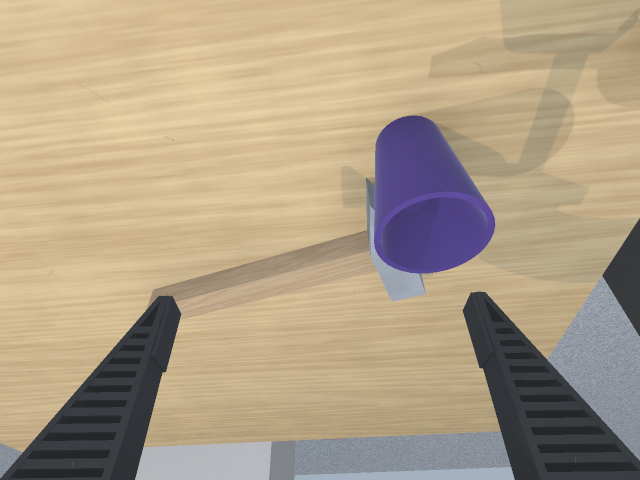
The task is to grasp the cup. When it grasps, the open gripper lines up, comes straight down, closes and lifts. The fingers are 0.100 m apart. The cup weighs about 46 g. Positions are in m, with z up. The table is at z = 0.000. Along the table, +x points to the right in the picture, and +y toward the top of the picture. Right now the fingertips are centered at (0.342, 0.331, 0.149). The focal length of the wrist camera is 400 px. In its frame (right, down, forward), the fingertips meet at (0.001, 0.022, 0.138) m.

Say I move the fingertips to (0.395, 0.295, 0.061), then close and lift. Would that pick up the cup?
Yes

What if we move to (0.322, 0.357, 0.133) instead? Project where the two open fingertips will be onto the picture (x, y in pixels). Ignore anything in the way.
(107, 219) and (414, 215)

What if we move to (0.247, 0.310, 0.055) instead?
(53, 182) and (236, 180)

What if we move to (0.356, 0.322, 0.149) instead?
(221, 319) and (496, 315)
